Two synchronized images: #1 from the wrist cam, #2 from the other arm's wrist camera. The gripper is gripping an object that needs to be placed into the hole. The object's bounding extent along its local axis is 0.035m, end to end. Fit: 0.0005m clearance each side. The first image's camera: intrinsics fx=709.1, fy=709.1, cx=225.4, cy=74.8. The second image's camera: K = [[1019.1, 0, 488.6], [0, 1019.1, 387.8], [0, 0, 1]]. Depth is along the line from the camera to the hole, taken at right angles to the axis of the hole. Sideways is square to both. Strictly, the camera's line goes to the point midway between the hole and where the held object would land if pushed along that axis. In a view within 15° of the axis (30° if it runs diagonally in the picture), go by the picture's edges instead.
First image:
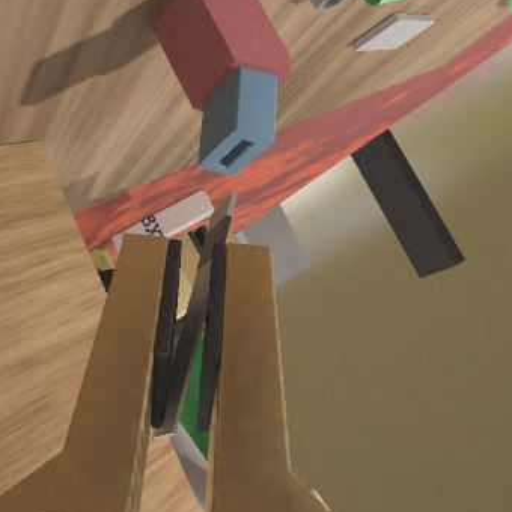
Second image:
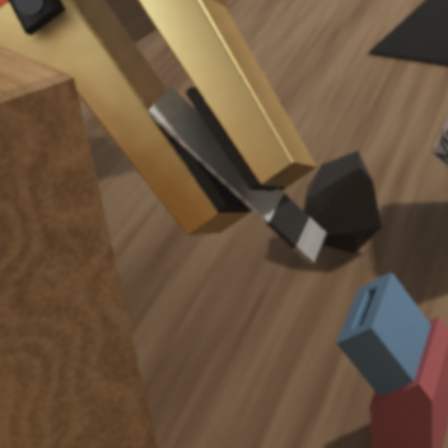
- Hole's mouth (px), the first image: (234,154)
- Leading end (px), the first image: (224,203)
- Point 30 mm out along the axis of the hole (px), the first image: (221,330)
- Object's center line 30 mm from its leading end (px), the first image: (173,398)
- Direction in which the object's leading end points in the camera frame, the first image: [0.23, -0.80, 0.56]
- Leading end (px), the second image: (318,248)
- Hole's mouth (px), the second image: (364,306)
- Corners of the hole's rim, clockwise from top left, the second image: (367,290), (376,286), (361,324), (352,328)
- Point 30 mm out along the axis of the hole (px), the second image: (256,167)
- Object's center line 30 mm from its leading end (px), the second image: (183,121)
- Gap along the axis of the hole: 11.5 mm
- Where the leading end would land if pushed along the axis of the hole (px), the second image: (357,298)
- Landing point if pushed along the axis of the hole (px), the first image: (229,140)
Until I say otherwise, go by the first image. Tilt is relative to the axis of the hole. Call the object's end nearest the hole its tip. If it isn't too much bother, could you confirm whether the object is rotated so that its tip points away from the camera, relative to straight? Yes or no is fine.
Yes
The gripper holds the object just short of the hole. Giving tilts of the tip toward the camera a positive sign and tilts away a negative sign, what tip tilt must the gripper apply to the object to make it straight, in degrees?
+3.2°
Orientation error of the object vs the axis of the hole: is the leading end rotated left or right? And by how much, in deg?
Right, 9.5°
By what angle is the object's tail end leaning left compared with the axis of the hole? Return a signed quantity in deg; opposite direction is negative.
9.5
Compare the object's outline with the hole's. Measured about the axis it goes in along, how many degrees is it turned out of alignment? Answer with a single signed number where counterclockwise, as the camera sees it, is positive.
+4.7 degrees
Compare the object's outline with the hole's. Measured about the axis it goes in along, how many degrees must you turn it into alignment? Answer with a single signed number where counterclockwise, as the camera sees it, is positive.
-4.7 degrees
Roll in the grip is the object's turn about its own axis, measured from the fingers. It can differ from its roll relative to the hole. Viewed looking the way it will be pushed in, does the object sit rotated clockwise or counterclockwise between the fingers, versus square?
clockwise
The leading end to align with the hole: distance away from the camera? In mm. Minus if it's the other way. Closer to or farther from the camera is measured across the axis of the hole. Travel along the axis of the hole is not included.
5.7
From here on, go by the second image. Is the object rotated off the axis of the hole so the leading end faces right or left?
Right
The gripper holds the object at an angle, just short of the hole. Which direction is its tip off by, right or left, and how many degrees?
Right, 8.9 degrees
